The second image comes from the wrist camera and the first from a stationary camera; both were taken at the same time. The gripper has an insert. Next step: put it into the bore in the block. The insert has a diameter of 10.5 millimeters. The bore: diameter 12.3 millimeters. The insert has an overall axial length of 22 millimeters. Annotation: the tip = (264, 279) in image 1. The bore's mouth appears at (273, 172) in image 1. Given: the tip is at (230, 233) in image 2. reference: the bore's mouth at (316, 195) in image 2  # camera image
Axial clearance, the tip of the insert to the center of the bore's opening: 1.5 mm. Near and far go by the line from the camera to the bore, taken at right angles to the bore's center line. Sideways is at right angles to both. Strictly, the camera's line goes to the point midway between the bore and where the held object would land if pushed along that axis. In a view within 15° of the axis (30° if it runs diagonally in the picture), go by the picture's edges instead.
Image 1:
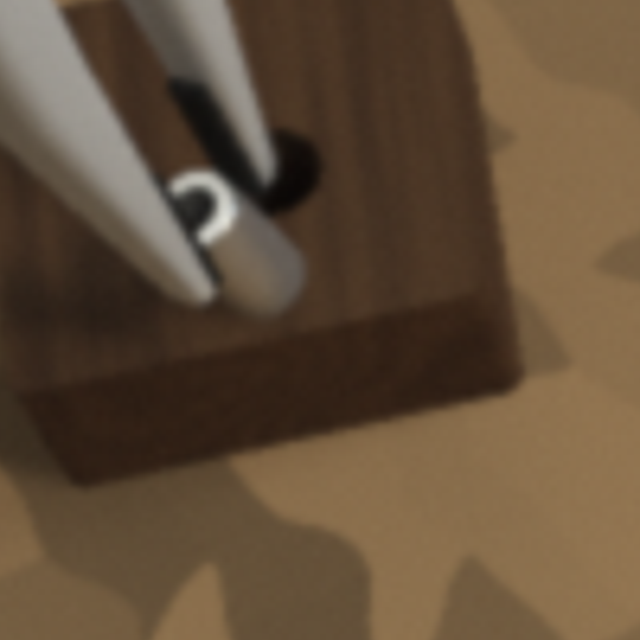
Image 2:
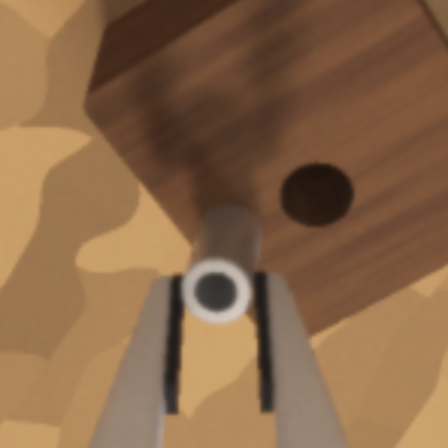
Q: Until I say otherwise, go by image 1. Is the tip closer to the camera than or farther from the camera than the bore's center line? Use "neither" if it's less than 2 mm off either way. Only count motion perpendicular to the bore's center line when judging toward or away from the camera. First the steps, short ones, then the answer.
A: Image 1: tip at (264, 279), bore at (273, 172)
Image 2: tip at (230, 233), bore at (316, 195)
Let g be the gap along the axis, d the offset away from image 1's camera, and s the offset to the right in image 1
s ≈ -6.5 mm
In image 1 it looks -11.6 mm out along the axis: 0.49 g + 0.87 d + 0.01 s = -11.6
In image 2 it looks 4.1 mm out along the axis: 0.51 g - 0.54 d + 0.67 s = 4.1
Solving: g = 1.6 mm, d = -14.2 mm
Final answer: closer

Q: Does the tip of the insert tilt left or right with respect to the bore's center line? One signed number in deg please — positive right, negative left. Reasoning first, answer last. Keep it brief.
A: Tip at (264, 279)
20 mm back along its center line: (198, 216)
If it were straight, that would be at (230, 209)
The difference has a component of 31.7 px left
At about 8.55 px/mm, that's 31.7 / 8.55 = 3.7 mm
Its back end leans asin(3.7 / 20) = 11° that way, so its tip points right
Final answer: 11

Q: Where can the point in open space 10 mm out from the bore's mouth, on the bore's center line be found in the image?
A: (256, 136)

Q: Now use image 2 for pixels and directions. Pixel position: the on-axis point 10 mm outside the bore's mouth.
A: (321, 228)

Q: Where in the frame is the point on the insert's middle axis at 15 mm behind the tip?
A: (220, 272)

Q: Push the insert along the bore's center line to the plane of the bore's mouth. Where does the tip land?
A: (230, 228)

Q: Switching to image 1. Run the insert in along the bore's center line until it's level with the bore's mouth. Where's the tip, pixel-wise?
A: (267, 285)

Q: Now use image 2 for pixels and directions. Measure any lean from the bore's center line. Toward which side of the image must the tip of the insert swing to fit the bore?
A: Left

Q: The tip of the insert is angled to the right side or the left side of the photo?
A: It is angled to the right side.
